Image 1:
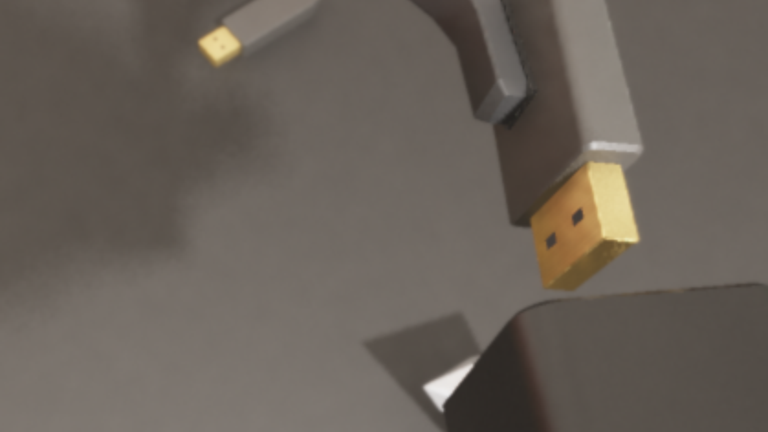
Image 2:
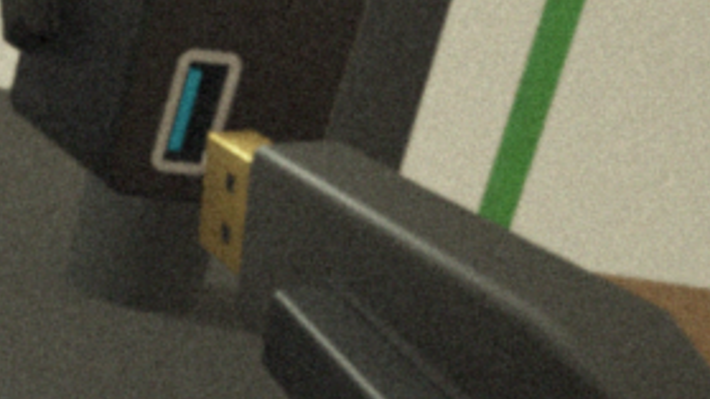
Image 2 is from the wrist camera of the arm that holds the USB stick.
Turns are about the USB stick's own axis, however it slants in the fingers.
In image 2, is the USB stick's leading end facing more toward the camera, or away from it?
Away
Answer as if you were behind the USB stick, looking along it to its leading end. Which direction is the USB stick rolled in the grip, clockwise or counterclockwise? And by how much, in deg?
0°
